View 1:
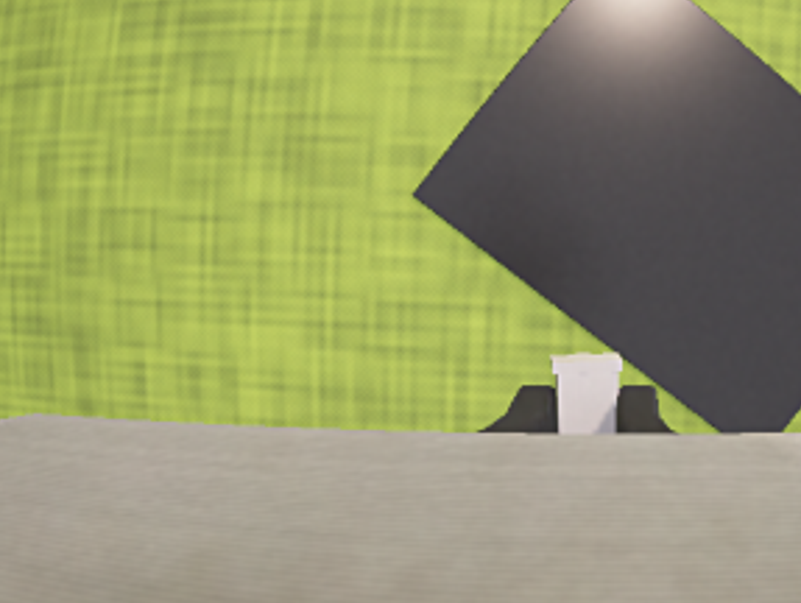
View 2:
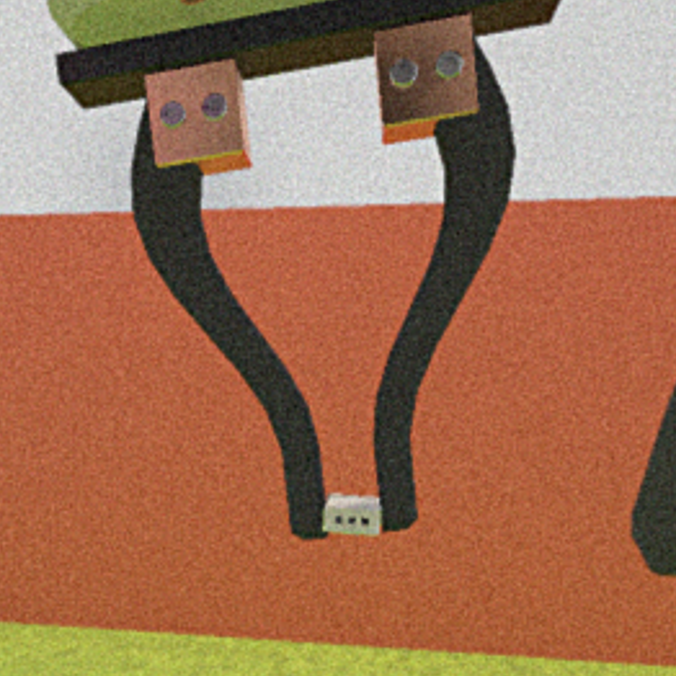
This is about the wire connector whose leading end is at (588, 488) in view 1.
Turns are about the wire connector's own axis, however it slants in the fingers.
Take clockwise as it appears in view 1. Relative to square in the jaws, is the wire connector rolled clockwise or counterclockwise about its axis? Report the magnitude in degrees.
Counterclockwise, 11°

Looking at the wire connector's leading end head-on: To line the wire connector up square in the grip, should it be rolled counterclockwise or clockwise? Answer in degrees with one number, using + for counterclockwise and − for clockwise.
11

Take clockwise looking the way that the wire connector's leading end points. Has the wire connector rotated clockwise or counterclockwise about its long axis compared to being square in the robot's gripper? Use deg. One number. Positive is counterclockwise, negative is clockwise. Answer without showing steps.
11

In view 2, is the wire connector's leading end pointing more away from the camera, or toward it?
Toward
